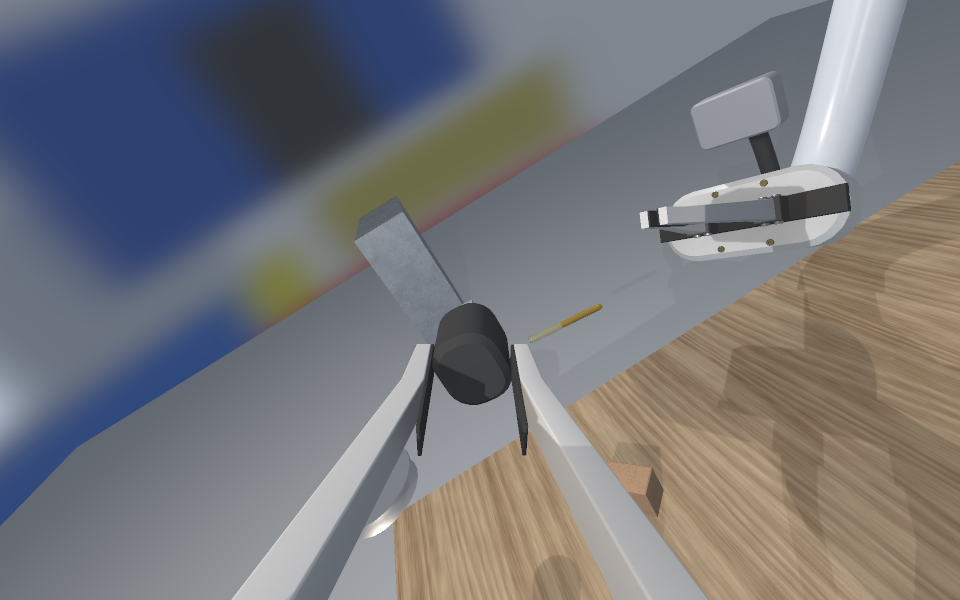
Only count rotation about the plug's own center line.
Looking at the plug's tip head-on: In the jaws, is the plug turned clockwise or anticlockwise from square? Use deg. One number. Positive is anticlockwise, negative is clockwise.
-29
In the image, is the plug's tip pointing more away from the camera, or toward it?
Away
